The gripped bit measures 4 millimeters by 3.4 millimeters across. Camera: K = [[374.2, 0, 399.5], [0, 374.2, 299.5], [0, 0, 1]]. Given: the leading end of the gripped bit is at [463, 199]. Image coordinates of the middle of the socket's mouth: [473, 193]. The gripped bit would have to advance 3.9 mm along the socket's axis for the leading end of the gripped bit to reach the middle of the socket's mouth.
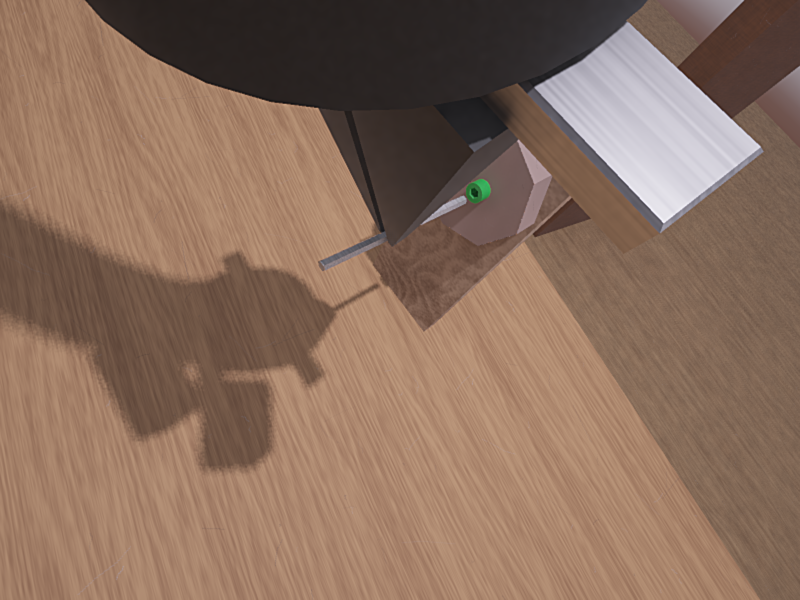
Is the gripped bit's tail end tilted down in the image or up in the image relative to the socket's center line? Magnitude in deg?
1° up
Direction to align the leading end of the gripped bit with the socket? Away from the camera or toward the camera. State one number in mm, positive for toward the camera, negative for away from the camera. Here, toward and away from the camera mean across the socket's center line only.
3
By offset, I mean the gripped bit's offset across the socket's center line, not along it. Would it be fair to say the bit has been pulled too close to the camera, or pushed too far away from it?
pushed
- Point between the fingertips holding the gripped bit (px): [392, 234]
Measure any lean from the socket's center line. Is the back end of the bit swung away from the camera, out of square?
No
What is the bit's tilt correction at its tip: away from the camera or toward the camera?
The tip needs 2° toward the camera.
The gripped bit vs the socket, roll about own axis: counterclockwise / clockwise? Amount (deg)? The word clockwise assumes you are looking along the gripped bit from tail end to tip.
Can't tell exactly from this view: somewhere between 13° clockwise and 20° counterclockwise. A closer look or another angle would help.
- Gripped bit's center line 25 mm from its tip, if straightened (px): [423, 219]
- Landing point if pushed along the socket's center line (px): [469, 197]
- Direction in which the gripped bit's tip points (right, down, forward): [0.72, -0.44, 0.54]
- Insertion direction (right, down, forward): [0.73, -0.45, 0.51]
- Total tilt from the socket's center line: 2°
